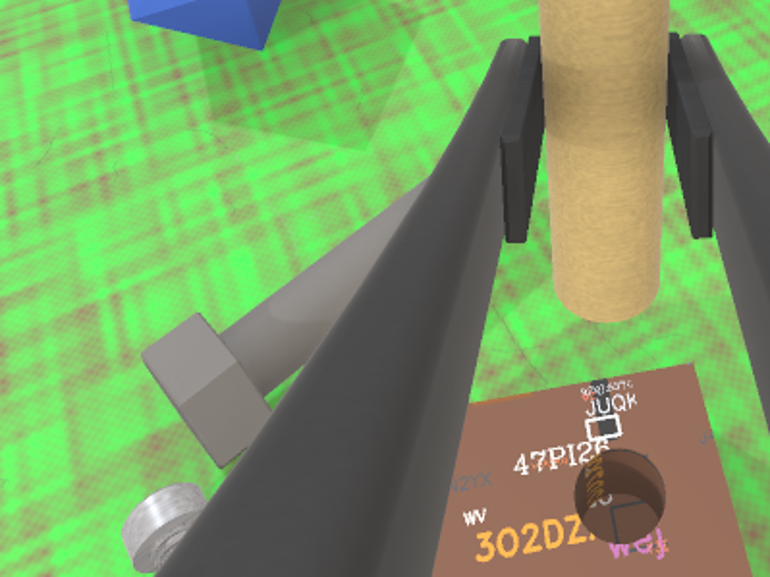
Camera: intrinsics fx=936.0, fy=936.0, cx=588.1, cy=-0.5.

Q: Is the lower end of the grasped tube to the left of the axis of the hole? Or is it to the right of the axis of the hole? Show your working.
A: Tip at x=606, y=278, hole at x=619, y=494
Gap along the axis ≈ 69.5 mm
Pushed straight in, it lands at x=613, y=494
Its miss has a component of 6.5 px to the left
Scale that way ≈ 5.43 px/mm
Offset = 6.5 / 5.43 = 1.2 mm
So: left
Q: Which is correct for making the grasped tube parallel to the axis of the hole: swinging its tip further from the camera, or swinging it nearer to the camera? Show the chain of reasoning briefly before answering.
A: If it were straight, the grasped tube would be seen about 33° from end-on
It's seen about 41° from end-on
Its back end leans 41 - 33 = 8° further from the camera, so its tip points nearer to the camera
So: further
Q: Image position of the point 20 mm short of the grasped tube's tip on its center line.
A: x=605, y=169
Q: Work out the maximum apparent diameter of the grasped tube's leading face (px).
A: 106
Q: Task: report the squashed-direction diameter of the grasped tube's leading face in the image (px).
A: 84
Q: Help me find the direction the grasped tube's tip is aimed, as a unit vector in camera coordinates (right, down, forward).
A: [0.02, 0.84, 0.54]
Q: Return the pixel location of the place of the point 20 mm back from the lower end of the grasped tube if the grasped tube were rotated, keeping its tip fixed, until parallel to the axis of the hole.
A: x=603, y=185
